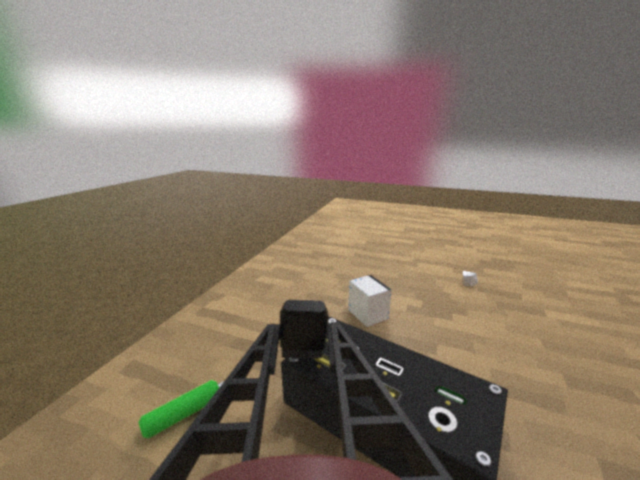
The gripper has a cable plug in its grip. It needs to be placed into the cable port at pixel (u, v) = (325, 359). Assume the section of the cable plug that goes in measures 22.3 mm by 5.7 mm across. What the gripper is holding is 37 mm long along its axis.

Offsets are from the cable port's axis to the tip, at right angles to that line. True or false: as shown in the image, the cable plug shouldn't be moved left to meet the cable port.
True
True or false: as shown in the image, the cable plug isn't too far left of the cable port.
False
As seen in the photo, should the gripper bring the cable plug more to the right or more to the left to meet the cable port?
It should bring it more to the right.
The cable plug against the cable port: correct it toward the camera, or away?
toward the camera
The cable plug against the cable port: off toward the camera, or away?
away
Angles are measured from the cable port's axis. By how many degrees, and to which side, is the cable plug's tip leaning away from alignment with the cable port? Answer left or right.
4 degrees, left
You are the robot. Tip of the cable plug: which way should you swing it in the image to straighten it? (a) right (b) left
a
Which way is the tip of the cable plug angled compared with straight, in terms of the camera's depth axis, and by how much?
Away from the camera, 10°
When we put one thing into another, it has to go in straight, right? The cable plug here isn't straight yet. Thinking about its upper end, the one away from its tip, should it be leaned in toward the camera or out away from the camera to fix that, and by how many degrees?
Out away from the camera, 10 degrees.
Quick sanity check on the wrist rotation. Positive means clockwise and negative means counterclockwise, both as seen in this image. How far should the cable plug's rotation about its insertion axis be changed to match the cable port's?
37°
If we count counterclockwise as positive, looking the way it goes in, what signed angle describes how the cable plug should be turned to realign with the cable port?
-37°
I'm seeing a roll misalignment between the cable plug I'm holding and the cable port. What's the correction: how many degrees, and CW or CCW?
37° CW
